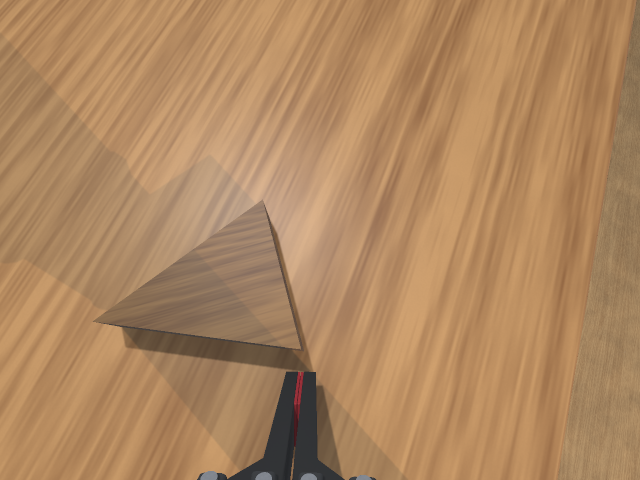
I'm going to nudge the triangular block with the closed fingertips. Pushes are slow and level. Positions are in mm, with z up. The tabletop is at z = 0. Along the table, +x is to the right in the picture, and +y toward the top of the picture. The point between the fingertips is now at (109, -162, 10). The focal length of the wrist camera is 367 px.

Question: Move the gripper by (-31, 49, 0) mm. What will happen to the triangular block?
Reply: It slides, and turns counterclockwise by about 30° (seen from above).

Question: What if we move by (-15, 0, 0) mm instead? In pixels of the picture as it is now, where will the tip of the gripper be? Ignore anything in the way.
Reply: (266, 391)

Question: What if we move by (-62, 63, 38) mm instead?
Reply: (137, 223)

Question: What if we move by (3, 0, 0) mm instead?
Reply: (307, 391)
